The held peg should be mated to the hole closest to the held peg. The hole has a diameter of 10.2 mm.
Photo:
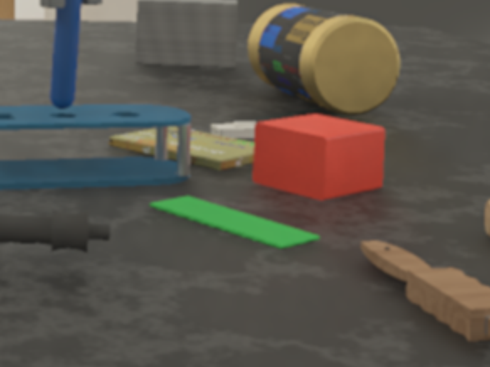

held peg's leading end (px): (61,109)
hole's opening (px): (63,115)
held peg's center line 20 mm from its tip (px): (65,56)
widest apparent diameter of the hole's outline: 27 px
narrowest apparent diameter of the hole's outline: 5 px
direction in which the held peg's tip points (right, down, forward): [-0.07, 1.00, 0.02]
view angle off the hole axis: 80 degrees
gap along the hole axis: 2.2 mm
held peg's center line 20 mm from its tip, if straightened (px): (62,56)
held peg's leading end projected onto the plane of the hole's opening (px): (61,114)
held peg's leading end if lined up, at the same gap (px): (63,109)

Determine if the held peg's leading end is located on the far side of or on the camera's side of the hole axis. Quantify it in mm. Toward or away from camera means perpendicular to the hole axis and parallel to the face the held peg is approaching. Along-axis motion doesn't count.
Hard to tell from this view: somewhere between 10.0 mm to the camera's side and 5.0 mm to the far side. A closer look or another angle would help.

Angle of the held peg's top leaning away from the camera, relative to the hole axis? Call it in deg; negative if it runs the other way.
+2

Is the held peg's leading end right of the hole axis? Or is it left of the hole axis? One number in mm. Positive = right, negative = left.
-0.7

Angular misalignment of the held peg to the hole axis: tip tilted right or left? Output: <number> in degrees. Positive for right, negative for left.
-2

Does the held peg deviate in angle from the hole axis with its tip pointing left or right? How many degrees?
2 degrees left
